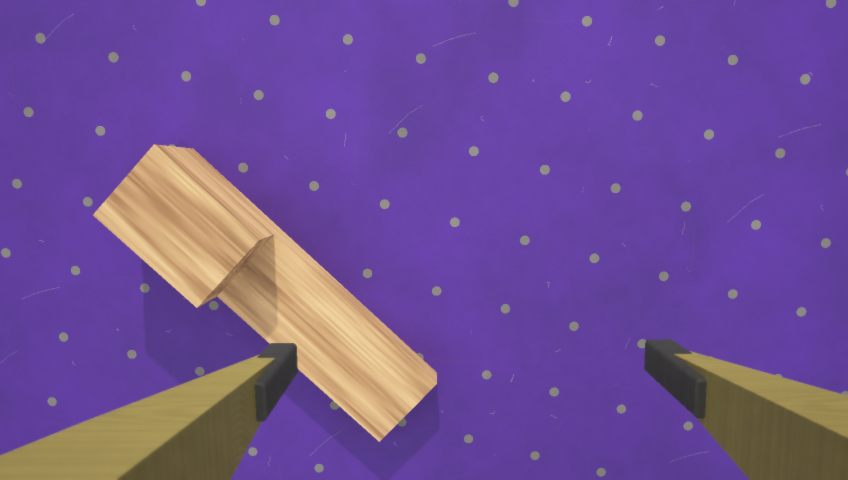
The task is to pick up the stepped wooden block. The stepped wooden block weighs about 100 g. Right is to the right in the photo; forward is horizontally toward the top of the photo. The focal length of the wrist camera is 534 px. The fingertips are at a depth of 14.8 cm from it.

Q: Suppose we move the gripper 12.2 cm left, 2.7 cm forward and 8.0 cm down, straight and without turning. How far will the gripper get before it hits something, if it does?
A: All the way

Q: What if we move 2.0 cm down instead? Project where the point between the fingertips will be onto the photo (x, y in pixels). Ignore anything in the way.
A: [465, 335]

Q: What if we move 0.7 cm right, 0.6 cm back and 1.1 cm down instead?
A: [489, 364]

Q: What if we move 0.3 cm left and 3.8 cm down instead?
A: [453, 319]

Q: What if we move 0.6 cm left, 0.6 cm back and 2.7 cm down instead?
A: [446, 346]

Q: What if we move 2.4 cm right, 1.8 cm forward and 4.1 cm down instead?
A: [530, 268]

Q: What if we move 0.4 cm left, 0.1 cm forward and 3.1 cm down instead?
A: [451, 323]

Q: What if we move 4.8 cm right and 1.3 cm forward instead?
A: [645, 310]

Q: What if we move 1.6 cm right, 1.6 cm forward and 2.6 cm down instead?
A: [513, 280]
